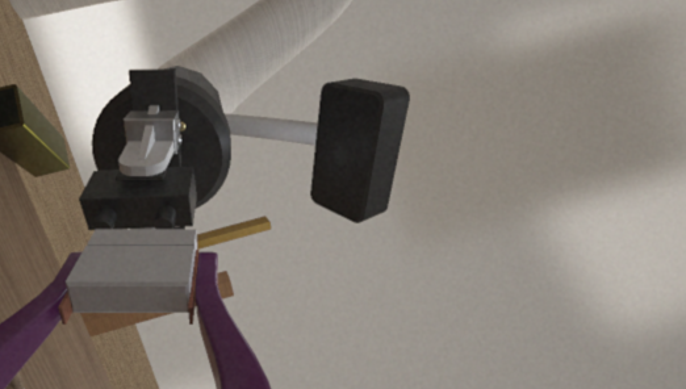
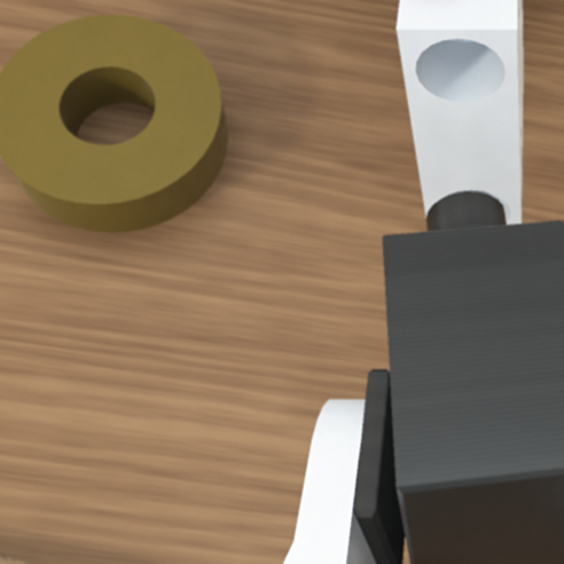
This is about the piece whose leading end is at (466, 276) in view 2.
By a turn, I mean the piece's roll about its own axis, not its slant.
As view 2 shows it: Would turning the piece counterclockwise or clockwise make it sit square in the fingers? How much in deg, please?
counterclockwise, 3 deg
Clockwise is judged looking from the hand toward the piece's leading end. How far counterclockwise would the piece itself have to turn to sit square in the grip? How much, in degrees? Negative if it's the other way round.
3
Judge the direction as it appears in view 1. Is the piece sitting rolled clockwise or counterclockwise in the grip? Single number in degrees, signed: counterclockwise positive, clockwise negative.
3
